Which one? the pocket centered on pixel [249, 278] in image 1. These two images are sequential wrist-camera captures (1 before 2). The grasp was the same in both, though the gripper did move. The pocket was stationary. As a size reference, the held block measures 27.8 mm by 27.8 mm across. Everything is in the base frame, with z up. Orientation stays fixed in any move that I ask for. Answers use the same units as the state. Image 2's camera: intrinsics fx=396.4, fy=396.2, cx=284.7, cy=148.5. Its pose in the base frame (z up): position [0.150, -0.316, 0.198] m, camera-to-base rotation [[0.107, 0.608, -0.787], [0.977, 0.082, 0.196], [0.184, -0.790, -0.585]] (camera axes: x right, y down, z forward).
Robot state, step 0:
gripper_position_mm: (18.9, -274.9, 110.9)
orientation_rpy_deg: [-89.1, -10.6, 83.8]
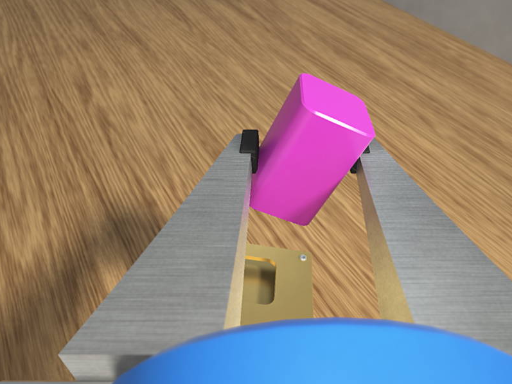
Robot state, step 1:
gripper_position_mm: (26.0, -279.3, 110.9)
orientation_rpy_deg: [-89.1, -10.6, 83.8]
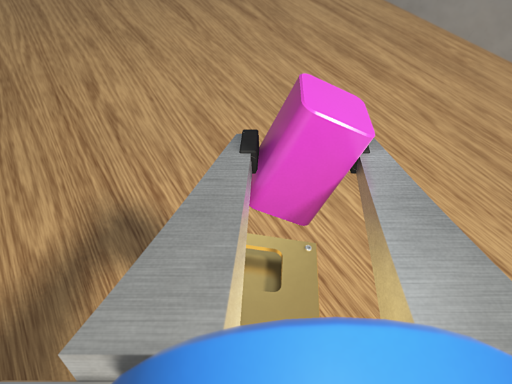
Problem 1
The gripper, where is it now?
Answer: (26.0, -279.3, 110.9)
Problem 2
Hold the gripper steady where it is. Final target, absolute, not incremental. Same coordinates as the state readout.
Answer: (26.0, -279.3, 110.9)
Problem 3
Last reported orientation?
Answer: [-89.1, -10.6, 83.8]
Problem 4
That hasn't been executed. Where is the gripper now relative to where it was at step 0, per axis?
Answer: (7.1, -4.4, 0.0)
